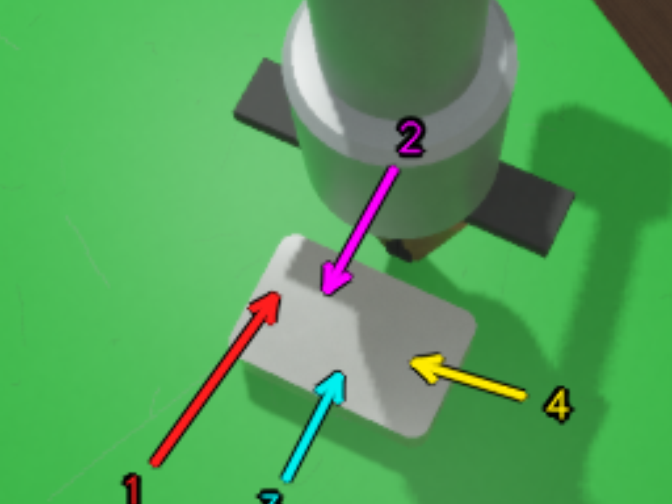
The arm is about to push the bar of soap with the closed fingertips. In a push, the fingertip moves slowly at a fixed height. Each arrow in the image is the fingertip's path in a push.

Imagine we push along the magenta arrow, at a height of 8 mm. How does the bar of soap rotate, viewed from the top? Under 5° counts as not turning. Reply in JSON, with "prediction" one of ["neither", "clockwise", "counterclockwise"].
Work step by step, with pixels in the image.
The push goes from (393, 170) to (327, 289).
In the image, it goes mostly down.
The center of mass is at (354, 342).
The push's line passes left of the center of mass.
Pushing down, left of the center of mass, turns it counterclockwise.
Answer: {"prediction": "counterclockwise"}
